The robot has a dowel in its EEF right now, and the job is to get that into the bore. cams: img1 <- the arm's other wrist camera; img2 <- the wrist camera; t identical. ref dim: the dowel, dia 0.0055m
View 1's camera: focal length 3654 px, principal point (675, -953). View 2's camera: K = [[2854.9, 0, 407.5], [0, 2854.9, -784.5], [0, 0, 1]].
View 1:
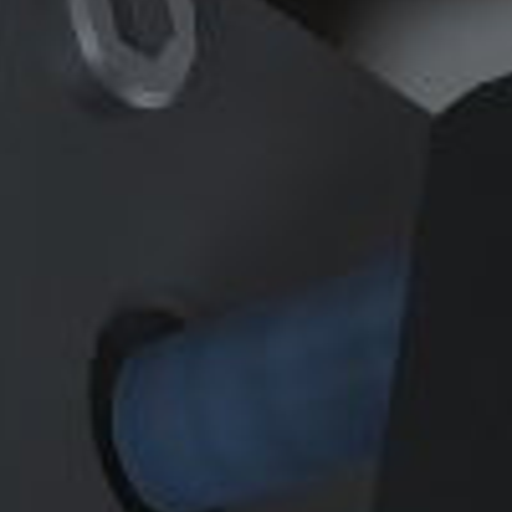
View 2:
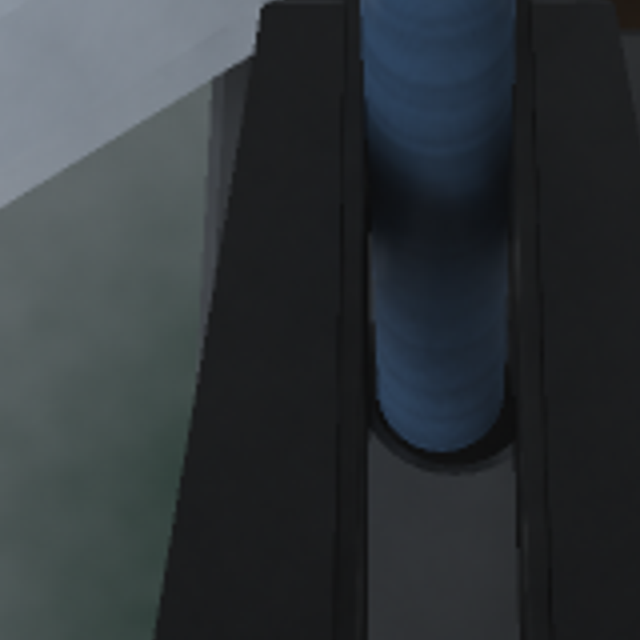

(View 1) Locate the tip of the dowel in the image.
(169, 428)

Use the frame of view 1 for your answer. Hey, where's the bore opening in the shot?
(178, 417)

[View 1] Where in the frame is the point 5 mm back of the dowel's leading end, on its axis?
(289, 389)

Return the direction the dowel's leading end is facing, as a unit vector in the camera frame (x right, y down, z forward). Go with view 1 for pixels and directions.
[-0.82, 0.40, 0.40]

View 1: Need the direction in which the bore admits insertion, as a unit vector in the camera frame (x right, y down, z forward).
[-0.82, 0.41, 0.41]

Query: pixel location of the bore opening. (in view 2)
(454, 374)

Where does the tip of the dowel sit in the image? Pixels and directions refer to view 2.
(441, 387)

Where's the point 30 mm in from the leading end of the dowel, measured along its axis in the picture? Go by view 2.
(438, 42)

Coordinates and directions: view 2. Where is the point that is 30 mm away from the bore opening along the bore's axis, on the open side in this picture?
(452, 27)

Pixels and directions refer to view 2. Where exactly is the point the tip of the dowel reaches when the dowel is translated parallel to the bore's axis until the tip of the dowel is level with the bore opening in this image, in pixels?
(441, 388)

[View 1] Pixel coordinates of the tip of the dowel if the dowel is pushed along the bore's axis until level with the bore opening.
(165, 430)

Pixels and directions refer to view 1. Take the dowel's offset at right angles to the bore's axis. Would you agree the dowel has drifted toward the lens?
Yes

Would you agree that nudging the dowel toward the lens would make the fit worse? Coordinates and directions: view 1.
Yes

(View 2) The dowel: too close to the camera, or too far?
Too close

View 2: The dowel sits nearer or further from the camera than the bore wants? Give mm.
Nearer, 0.6 mm.
